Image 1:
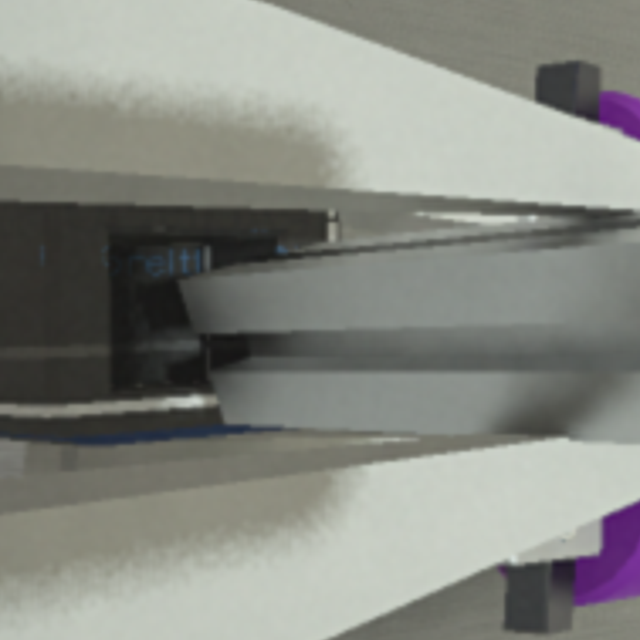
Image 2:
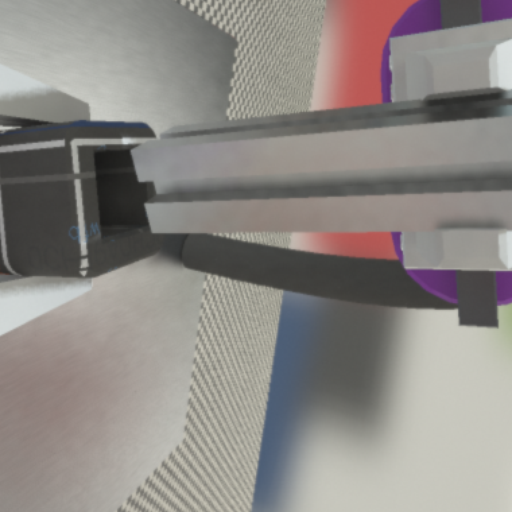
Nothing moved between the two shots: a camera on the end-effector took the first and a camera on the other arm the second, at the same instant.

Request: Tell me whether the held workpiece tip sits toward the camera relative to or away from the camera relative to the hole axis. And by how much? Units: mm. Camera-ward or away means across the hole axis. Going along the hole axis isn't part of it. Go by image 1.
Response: Away, 2.8 mm

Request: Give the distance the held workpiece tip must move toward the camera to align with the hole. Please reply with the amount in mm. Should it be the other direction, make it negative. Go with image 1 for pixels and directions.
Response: 2.8

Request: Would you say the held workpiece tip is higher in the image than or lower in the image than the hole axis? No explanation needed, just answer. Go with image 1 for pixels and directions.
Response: Lower

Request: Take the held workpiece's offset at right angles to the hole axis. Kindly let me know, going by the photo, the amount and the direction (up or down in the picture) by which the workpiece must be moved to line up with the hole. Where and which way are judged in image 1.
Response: Up, 2.3 mm

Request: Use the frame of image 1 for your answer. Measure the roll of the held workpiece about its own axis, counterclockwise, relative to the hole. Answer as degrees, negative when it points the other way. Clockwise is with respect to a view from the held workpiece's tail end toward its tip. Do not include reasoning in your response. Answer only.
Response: 16.0

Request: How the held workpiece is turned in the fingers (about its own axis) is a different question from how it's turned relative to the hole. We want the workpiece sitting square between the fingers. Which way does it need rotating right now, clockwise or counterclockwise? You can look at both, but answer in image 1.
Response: It needs rotating clockwise, by 16.0°.

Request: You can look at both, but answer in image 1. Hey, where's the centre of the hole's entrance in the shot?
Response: (201, 310)

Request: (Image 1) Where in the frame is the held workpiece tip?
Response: (279, 329)

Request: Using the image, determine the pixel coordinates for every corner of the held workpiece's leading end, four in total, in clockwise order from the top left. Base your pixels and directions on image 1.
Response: (177, 279), (329, 241), (370, 373), (225, 423)

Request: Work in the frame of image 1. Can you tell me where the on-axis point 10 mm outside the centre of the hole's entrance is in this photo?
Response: (247, 308)

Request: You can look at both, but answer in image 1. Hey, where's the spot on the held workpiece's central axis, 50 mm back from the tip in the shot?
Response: (582, 319)

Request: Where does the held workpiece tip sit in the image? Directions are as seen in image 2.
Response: (163, 177)

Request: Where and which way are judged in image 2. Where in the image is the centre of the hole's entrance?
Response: (127, 190)

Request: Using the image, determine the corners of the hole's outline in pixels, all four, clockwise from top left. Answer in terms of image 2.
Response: (96, 150), (146, 147), (153, 224), (104, 238)

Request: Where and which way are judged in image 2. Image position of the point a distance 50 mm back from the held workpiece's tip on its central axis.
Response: (470, 158)

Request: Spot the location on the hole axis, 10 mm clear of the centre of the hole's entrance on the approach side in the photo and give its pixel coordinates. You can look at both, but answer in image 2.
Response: (171, 188)

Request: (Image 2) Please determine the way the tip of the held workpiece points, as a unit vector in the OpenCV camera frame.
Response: [-0.90, 0.05, 0.43]

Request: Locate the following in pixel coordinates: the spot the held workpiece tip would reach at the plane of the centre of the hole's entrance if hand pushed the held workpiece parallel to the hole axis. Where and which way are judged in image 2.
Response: (117, 180)

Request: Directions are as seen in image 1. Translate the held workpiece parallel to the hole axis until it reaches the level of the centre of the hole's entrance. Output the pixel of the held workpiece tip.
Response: (231, 330)
